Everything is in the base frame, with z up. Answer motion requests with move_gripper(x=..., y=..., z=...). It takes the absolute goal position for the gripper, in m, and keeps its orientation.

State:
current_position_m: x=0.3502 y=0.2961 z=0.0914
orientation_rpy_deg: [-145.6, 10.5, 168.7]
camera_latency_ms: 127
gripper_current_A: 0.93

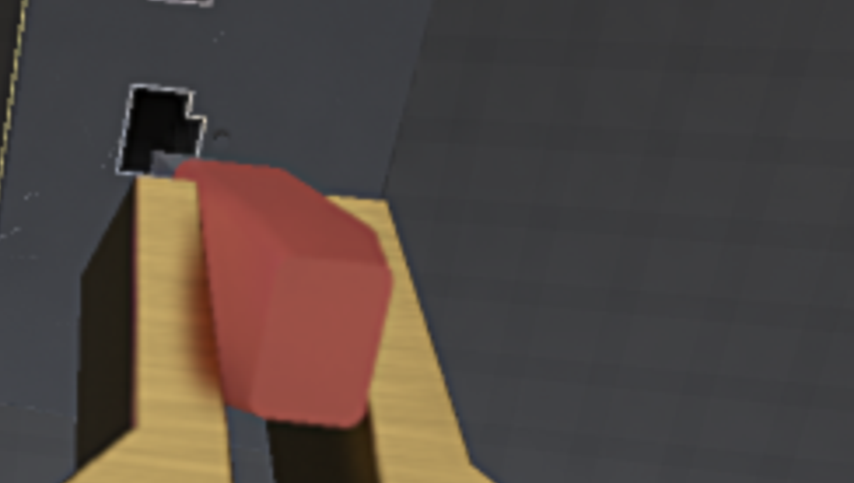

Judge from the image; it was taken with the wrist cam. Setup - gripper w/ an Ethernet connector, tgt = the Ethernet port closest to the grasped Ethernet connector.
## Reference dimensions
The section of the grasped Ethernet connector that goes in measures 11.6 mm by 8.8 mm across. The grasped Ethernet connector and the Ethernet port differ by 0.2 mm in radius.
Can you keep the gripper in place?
move_gripper(x=0.3502, y=0.2961, z=0.0914)
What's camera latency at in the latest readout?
127 ms
